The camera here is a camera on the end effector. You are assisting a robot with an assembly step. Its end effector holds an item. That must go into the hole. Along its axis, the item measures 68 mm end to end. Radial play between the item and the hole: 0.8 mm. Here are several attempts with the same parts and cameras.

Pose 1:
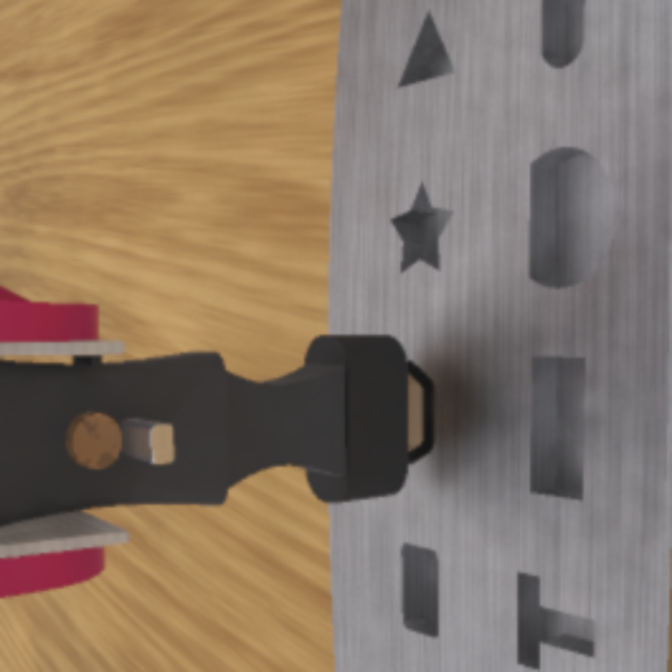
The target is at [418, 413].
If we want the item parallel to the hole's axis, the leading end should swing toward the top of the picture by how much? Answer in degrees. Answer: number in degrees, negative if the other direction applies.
0

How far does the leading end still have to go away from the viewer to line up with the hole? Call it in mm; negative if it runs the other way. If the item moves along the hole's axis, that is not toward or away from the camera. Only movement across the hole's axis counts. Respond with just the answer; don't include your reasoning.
0
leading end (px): [412, 413]

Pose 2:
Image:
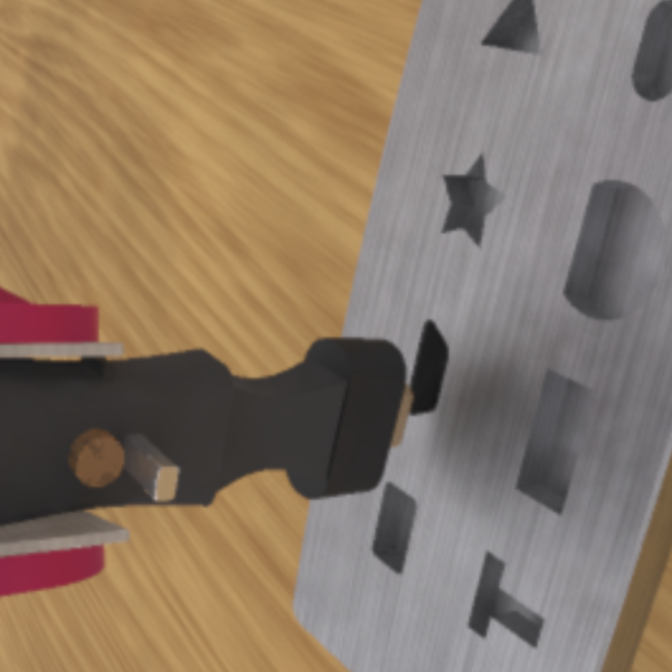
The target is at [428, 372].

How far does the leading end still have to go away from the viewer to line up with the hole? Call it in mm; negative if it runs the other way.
-1
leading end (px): [397, 414]

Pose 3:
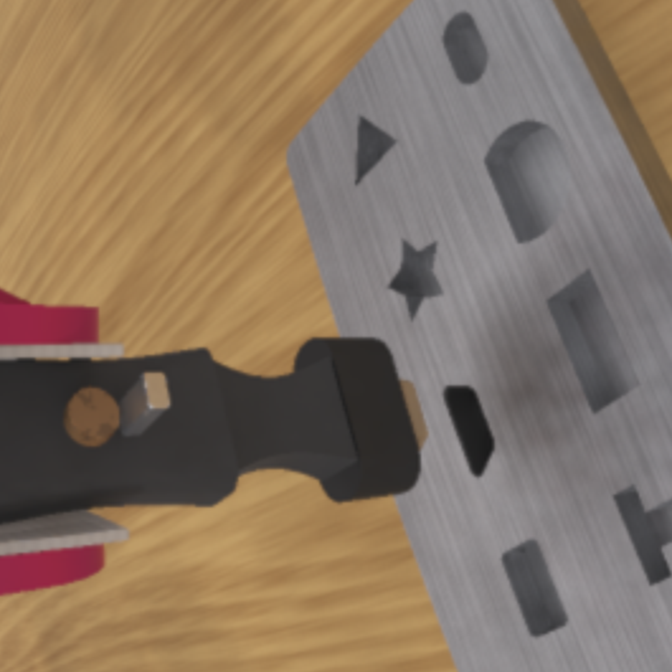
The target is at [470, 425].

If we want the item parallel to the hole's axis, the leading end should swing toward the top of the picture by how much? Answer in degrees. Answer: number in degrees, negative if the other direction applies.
0

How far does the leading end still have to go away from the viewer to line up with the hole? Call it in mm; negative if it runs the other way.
-1
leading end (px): [412, 413]

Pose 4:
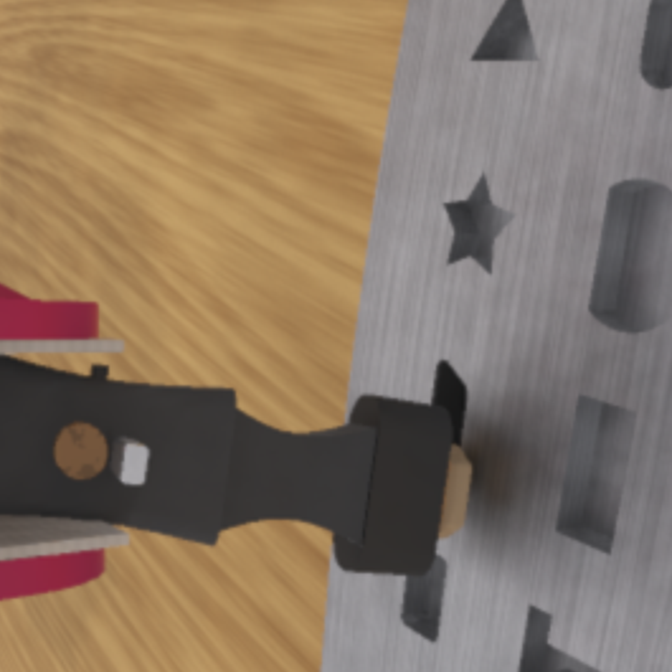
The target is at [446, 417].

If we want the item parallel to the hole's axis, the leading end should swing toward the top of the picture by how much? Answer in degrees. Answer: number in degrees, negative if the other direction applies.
12

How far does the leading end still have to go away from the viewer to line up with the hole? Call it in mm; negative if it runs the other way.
3
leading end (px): [459, 494]

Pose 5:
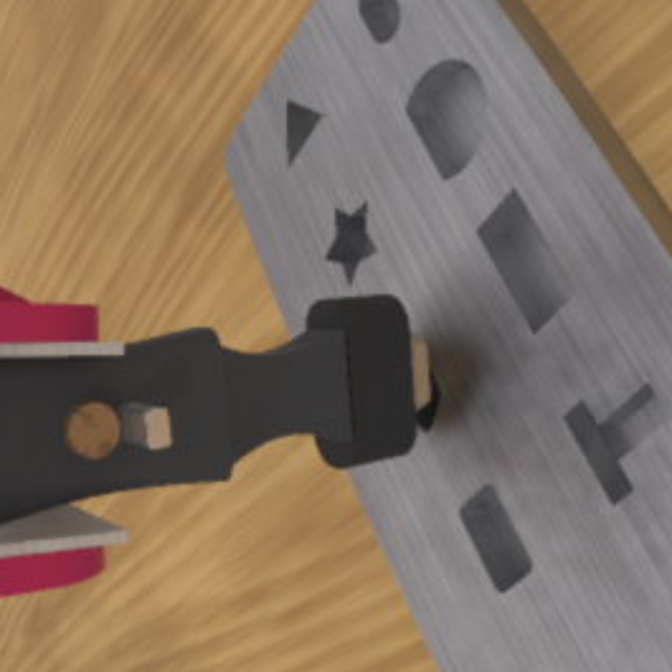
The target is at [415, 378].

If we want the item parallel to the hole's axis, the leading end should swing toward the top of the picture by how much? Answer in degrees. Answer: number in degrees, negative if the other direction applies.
-6

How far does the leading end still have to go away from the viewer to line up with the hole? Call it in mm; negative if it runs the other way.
2
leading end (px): [418, 371]

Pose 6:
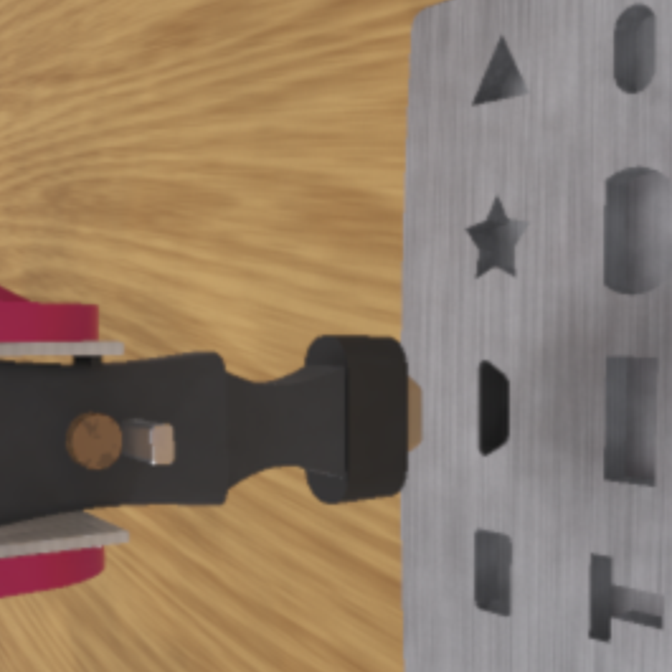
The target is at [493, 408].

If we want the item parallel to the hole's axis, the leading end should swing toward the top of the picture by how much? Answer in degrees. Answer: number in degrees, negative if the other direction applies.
0

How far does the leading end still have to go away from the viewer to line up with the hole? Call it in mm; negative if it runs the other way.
0
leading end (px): [411, 414]

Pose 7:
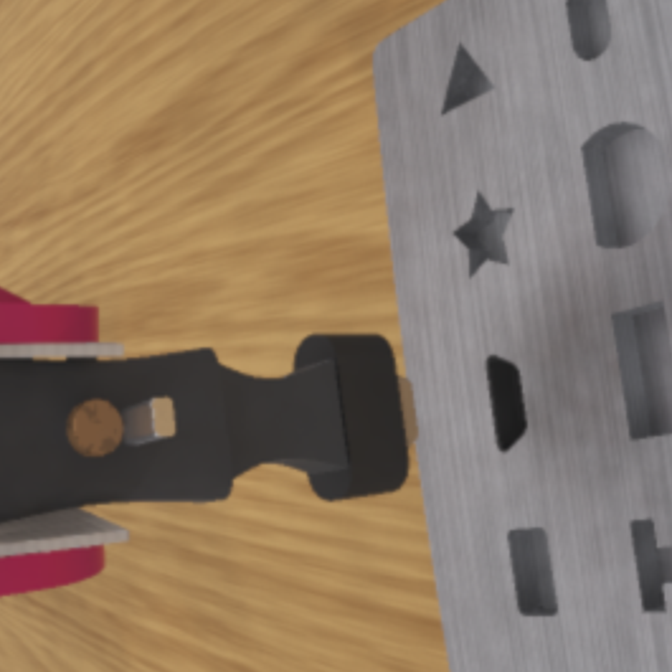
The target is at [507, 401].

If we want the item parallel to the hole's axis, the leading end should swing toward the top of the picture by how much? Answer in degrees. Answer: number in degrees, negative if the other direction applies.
0

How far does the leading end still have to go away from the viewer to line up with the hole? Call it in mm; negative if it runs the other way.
-6
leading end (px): [405, 411]

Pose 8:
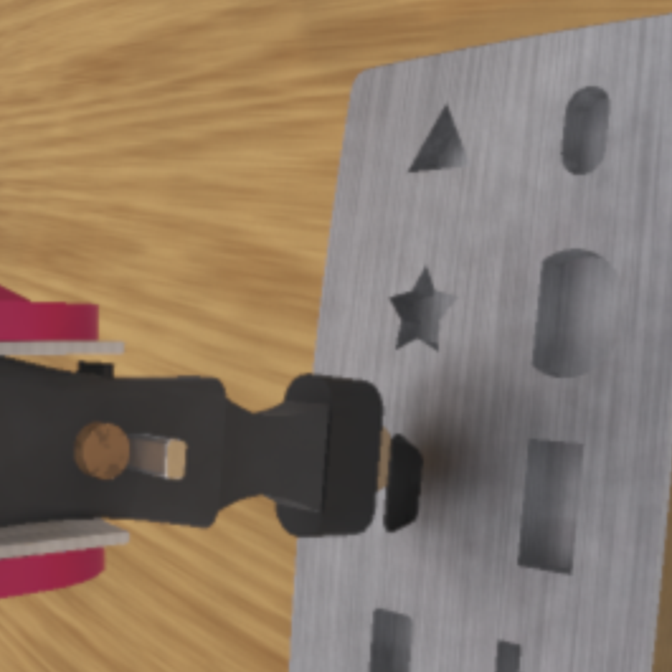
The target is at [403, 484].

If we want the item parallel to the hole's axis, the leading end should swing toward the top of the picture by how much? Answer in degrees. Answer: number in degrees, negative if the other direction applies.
-1

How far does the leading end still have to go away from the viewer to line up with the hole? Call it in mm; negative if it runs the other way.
-2
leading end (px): [377, 458]
